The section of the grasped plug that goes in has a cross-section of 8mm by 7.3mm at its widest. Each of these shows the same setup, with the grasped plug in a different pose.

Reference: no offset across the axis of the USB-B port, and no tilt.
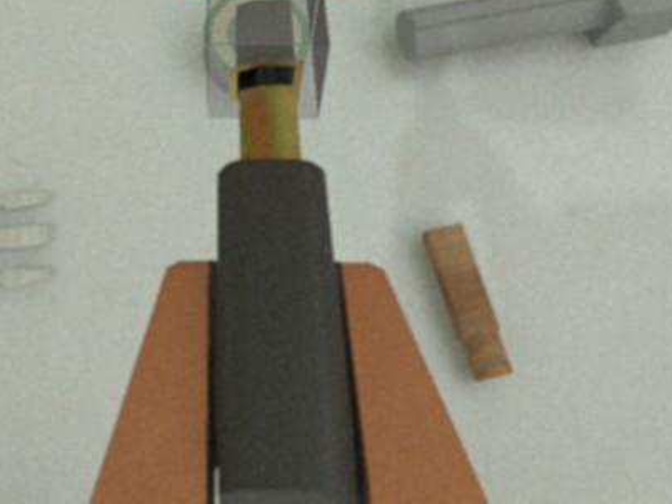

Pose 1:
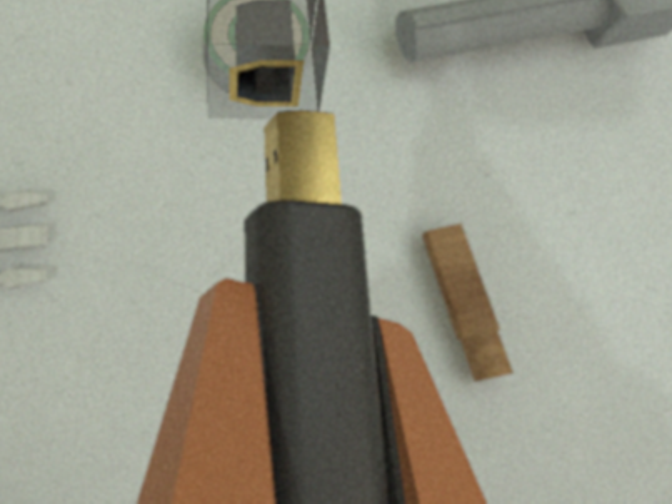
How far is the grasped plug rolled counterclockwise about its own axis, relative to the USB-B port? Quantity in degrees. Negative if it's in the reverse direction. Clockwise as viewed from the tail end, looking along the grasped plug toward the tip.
-14
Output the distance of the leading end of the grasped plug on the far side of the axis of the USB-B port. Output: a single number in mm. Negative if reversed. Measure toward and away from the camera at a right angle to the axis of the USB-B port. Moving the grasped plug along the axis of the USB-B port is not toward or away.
-0.5
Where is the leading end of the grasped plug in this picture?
(296, 120)
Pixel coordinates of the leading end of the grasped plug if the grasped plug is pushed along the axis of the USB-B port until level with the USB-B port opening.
(293, 80)

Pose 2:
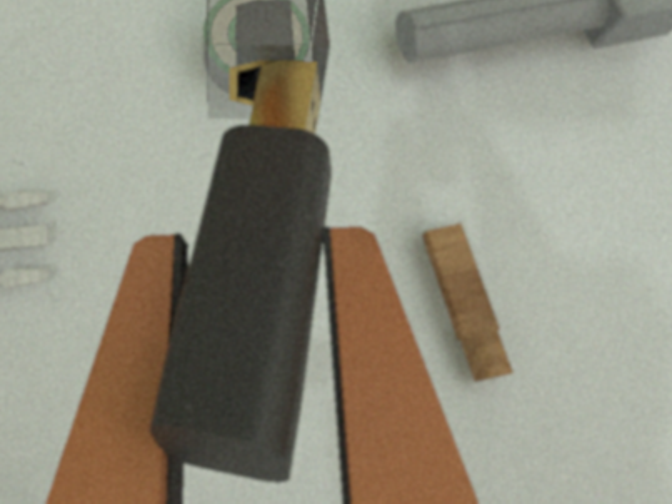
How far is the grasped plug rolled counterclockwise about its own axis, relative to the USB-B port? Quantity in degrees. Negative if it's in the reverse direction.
9
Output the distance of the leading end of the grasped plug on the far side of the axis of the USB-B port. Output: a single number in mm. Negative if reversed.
-2.2
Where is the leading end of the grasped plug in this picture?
(291, 79)
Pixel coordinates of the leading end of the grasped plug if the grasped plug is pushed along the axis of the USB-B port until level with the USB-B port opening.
(291, 73)

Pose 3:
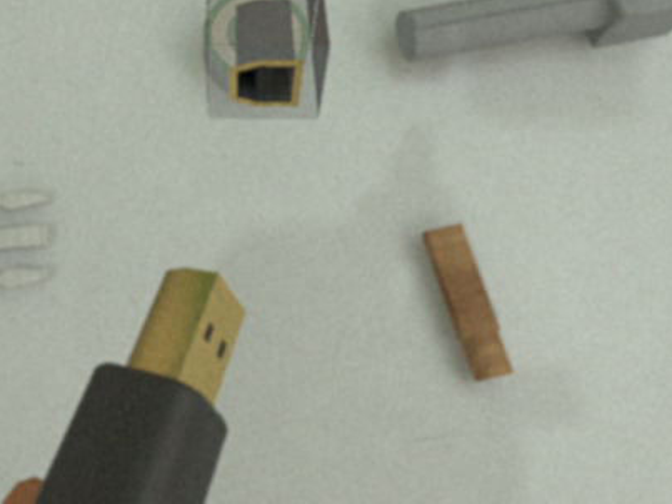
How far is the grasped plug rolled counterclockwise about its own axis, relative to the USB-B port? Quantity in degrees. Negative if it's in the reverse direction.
24
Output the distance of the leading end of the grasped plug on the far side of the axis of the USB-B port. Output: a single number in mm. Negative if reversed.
-1.8
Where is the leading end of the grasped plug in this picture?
(204, 286)
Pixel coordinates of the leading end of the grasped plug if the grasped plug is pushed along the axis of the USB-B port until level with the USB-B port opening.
(207, 77)

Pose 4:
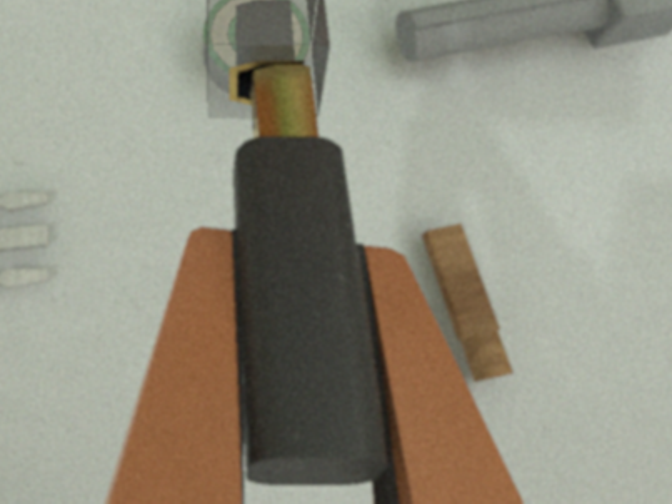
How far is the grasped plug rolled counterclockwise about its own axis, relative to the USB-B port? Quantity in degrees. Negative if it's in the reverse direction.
-3
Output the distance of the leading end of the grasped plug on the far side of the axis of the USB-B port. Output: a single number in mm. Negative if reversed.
-1.1
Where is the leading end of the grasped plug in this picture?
(279, 82)
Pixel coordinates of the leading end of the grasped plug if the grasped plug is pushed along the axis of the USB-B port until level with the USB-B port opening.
(279, 78)
